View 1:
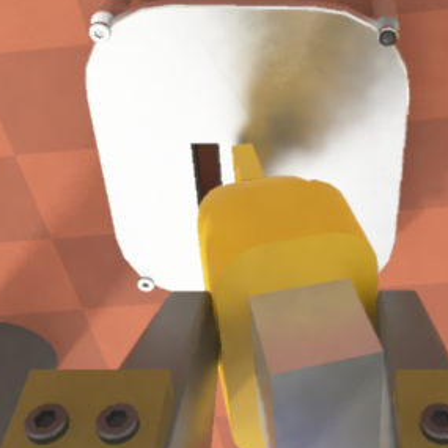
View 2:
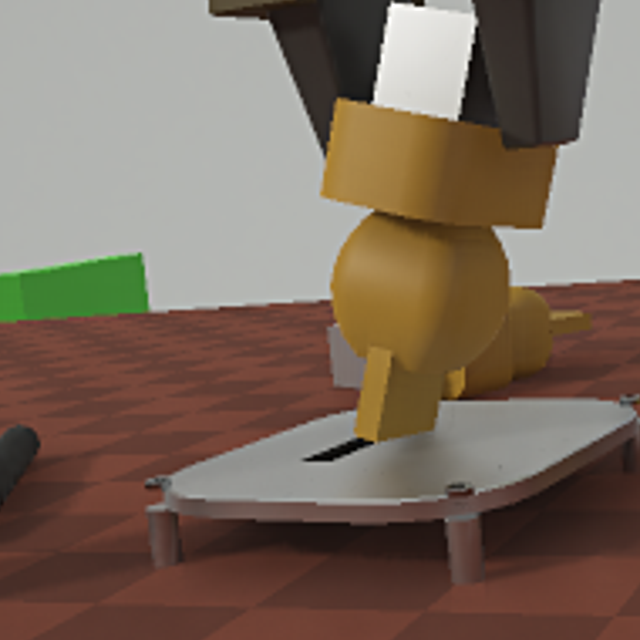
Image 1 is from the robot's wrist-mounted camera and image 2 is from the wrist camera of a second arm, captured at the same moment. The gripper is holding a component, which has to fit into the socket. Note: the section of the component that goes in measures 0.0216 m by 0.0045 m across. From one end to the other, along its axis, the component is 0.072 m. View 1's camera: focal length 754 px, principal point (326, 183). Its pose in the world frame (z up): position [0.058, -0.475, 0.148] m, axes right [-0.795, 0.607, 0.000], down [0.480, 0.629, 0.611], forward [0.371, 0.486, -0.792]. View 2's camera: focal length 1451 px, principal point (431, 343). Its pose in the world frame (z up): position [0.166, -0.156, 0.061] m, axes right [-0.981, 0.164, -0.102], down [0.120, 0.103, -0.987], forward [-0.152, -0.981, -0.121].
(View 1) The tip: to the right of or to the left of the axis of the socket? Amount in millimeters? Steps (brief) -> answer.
Tip at (243, 184), socket at (208, 185)
Gap along the axis ≈ 2.0 mm
Pushed straight in, it lands at (244, 179)
Its miss has a component of 34.3 px to the right
Scale that way ≈ 4.47 px/mm
Offset = 34.3 / 4.47 = 7.7 mm
=> 7.7 mm right
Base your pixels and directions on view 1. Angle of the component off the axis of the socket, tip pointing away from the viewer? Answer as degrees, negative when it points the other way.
9
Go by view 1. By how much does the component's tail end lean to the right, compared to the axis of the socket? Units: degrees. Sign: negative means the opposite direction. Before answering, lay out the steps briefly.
Tip at (243, 184)
50 mm back along its center line: (295, 334)
If it were straight, that would be at (218, 364)
The difference has a component of 69.2 px to the right
At about 5.89 px/mm, that's 69.2 / 5.89 = 11.7 mm
Its tail end leans asin(11.7 / 50) = 14° that way, so its tip points to the left
=> 14
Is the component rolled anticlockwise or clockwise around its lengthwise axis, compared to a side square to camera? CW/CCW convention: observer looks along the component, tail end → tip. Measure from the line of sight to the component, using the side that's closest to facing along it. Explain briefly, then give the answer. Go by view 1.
Across its tip, its midline runs from (234, 186) to (253, 183)
Square to the camera, that would run from (234, 187) to (253, 181)
So it's rolled about 12° clockwise
=> clockwise
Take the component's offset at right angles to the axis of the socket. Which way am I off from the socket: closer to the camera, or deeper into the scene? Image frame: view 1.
Closer to the camera.
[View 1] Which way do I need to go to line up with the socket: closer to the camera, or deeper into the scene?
Deeper into the scene.
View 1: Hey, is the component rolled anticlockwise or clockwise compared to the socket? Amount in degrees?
1 deg anticlockwise
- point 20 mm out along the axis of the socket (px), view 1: (196, 244)
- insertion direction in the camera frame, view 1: [0.00, -0.61, 0.79]
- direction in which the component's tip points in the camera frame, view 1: [-0.26, -0.50, 0.82]
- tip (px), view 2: (395, 433)
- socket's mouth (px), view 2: (351, 446)
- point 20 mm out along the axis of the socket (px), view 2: (338, 334)
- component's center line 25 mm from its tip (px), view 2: (421, 293)
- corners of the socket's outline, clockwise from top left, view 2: (306, 460), (371, 433), (393, 433), (329, 460)
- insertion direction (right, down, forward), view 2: [0.10, 0.99, 0.12]
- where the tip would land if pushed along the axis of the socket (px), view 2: (396, 444)
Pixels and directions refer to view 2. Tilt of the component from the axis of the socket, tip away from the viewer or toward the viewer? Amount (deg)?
3 deg away
